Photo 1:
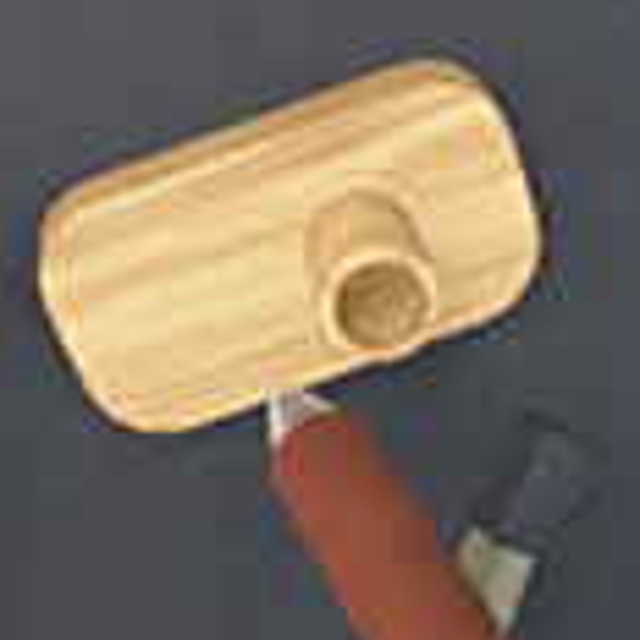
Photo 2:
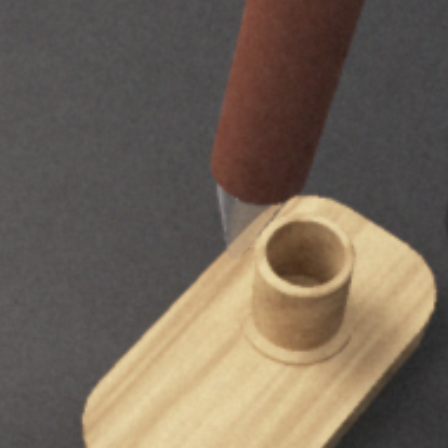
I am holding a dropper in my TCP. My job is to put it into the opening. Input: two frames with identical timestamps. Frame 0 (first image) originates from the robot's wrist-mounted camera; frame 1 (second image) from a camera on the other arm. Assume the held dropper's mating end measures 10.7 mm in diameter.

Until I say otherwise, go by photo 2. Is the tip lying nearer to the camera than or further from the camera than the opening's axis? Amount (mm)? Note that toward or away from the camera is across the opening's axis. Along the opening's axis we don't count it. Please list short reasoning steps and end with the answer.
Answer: Photo 2: tip at (235, 252), opening at (305, 253)
Photo 1: tip at (279, 387), opening at (381, 306)
Let g be the gap along the axis, d the offset away from photo 2's camera, and s the offset to the right in photo 2
s ≈ -9.6 mm
In photo 2 it looks -1.2 mm out along the axis: 0.54 g + 0.84 d + 0.04 s = -1.2
In photo 1 it looks 4.7 mm out along the axis: 0.47 g - 0.49 d + 0.74 s = 4.7
Solving: g = 14.4 mm, d = -10.2 mm
Answer: Nearer, 10.2 mm

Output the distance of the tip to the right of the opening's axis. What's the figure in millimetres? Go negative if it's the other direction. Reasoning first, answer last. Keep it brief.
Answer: Tip at (235, 252), opening at (305, 253)
Gap along the axis ≈ 14.5 mm
Pushed straight in, it lands at (232, 306)
Its miss has a component of 67.0 px to the left
Scale that way ≈ 6.94 px/mm
Offset = 67.0 / 6.94 = 9.7 mm
Answer: -9.7

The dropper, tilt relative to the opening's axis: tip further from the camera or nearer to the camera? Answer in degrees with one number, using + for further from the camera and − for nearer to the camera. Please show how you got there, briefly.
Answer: Tip at (235, 252)
30 mm back along its center line: (279, 92)
If it were straight, that would be at (243, 110)
The difference has a component of 23.7 px further from the camera
At about 6.86 px/mm, that's 23.7 / 6.86 = 3.5 mm
Its rear end leans asin(3.5 / 30) = 7° that way, so its tip points nearer to the camera
Answer: -7

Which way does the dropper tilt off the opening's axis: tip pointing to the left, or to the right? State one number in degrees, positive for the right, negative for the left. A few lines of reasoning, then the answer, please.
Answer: Tip at (235, 252)
30 mm back along its center line: (279, 92)
If it were straight, that would be at (243, 110)
The difference has a component of 34.0 px to the right
At about 8.86 px/mm, that's 34.0 / 8.86 = 3.8 mm
Its rear end leans asin(3.8 / 30) = 7° that way, so its tip points to the left
Answer: -7

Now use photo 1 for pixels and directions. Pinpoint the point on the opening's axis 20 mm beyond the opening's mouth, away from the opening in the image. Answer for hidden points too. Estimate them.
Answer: (409, 387)

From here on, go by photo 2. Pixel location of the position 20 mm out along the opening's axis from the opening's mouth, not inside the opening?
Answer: (316, 172)

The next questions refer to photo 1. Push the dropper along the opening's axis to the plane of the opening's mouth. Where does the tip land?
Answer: (264, 328)
